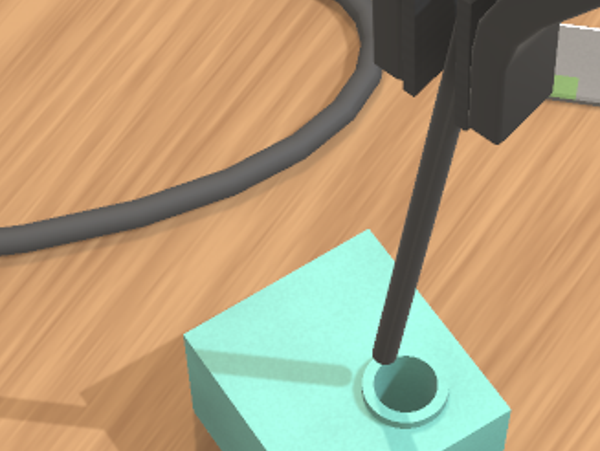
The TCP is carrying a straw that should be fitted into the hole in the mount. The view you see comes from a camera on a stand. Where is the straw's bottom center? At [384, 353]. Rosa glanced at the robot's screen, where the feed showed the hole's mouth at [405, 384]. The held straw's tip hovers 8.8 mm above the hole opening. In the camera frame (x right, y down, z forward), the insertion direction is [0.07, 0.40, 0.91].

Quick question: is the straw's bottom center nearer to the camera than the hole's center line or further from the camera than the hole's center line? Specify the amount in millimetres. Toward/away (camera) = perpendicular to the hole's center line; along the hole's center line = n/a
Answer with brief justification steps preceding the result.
Bottom at [384, 353], hole at [405, 384]
Gap along the axis ≈ 8.8 mm
Pushed straight in, it lands at [383, 376]
Its miss has a component of 6.4 px further from the camera
Scale that way ≈ 4.68 px/mm
Offset = 6.4 / 4.68 = 1.4 mm
Answer: 1.4 mm further
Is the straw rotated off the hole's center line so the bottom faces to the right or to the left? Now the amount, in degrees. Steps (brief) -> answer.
Bottom at [384, 353]
50 mm back along its center line: [421, 216]
If it were straight, that would be at [392, 203]
The difference has a component of 29.2 px to the right
At about 6.21 px/mm, that's 29.2 / 6.21 = 4.7 mm
Its top leans asin(4.7 / 50) = 5° that way, so its bottom points to the left
Answer: 5 deg left
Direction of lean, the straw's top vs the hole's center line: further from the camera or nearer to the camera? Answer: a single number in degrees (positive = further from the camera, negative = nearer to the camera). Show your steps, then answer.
Bottom at [384, 353]
50 mm back along its center line: [421, 216]
If it were straight, that would be at [392, 203]
The difference has a component of 10.3 px nearer to the camera
At about 5.25 px/mm, that's 10.3 / 5.25 = 2.0 mm
Its top leans asin(2.0 / 50) = 2° that way, so its bottom points further from the camera
Answer: -2
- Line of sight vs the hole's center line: 28 deg
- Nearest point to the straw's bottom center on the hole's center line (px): [407, 361]
